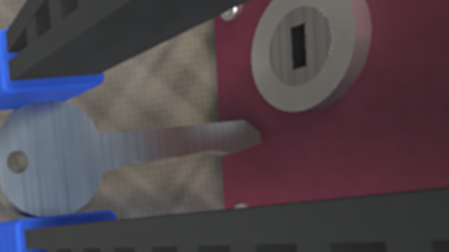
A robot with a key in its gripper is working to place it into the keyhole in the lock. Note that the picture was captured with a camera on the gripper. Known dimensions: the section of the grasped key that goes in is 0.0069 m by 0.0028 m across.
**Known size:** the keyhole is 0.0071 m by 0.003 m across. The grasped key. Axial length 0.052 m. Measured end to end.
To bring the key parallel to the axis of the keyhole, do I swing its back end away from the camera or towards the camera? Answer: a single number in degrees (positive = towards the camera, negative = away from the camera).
-1.5
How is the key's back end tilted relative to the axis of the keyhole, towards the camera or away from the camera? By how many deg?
towards, 1.5°
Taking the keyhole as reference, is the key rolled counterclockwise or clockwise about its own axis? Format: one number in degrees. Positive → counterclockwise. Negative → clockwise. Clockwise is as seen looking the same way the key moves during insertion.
1.7
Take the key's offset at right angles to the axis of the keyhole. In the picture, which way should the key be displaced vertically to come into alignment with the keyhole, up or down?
Up
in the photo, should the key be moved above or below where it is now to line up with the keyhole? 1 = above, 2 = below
1
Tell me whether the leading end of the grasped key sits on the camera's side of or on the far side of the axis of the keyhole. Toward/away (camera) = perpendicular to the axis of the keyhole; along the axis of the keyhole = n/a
far side
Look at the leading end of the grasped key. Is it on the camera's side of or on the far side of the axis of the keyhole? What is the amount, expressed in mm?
far side, 9 mm
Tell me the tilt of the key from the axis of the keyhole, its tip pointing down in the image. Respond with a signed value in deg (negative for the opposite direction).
-0.7
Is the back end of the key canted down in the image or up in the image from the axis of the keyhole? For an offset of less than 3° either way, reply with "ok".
ok
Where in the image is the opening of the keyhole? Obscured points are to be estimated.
(298, 46)
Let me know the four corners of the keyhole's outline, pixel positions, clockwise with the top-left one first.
(290, 28), (305, 22), (307, 65), (292, 70)
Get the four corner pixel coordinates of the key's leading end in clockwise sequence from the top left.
(248, 134), (259, 131), (260, 143), (249, 145)
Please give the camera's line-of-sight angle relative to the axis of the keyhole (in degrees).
47.8°
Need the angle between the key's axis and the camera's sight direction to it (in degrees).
48.6°
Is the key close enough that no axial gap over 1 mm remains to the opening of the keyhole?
yes
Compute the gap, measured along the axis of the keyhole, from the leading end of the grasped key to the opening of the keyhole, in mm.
0 mm
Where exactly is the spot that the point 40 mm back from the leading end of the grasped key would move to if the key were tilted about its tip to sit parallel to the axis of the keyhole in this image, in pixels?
(51, 156)
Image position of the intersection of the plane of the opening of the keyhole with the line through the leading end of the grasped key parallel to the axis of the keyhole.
(255, 138)
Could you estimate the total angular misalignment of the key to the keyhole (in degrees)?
1.6°
